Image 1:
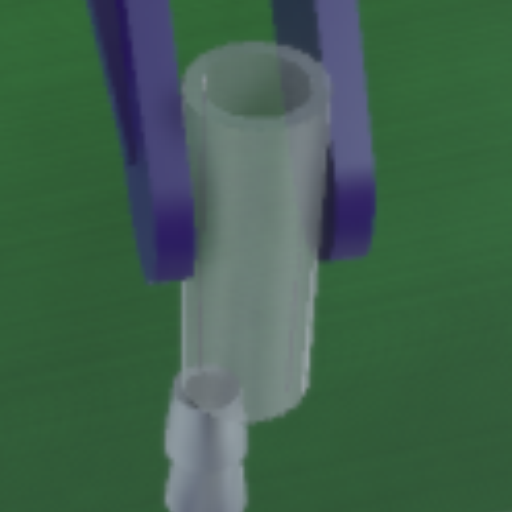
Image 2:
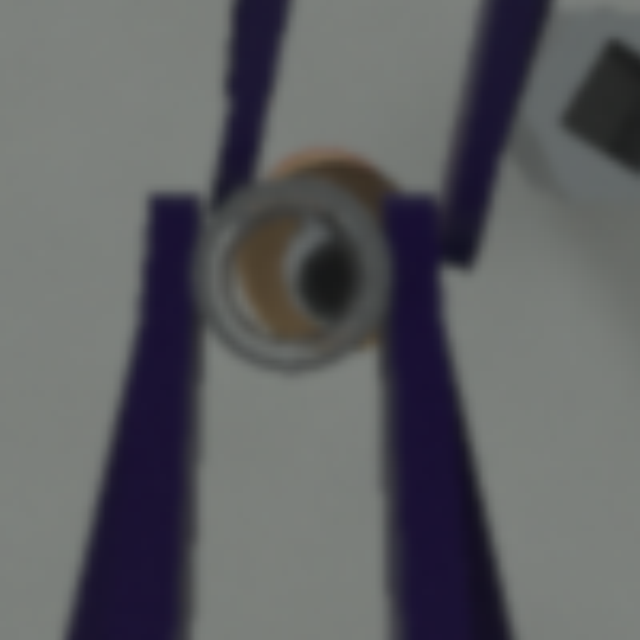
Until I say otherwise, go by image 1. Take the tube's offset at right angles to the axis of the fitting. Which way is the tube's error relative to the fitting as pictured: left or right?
Right
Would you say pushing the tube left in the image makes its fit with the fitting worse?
No
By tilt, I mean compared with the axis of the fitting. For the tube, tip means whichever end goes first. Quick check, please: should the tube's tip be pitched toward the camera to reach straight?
Yes
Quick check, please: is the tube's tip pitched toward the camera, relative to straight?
No
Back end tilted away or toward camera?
toward
